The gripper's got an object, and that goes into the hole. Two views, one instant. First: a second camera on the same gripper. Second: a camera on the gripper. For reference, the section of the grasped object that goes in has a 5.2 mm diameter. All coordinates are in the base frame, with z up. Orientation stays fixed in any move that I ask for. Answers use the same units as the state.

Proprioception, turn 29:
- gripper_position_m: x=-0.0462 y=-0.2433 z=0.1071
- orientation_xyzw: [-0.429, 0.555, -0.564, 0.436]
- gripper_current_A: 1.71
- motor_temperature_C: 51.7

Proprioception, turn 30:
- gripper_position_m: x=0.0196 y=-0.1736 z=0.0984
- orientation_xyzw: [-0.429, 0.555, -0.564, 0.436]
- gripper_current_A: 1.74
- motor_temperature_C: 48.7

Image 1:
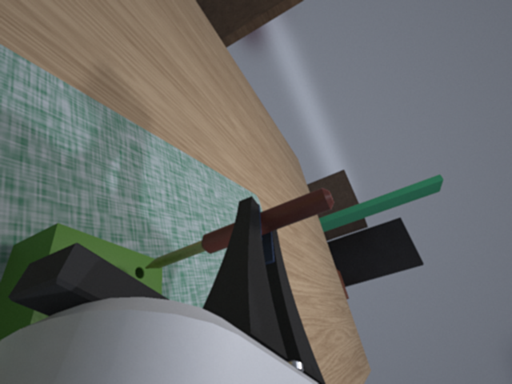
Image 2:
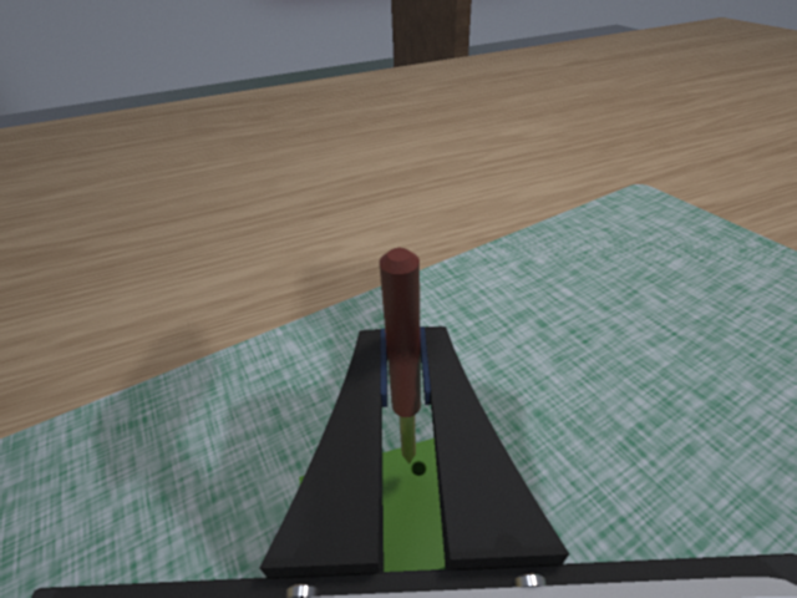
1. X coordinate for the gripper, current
0.0196 m
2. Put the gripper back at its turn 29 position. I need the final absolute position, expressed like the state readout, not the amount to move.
x=-0.0462 y=-0.2433 z=0.1071
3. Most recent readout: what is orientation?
[-0.429, 0.555, -0.564, 0.436]
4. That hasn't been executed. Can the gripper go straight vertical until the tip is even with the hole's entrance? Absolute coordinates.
x=0.0196 y=-0.1736 z=0.0909
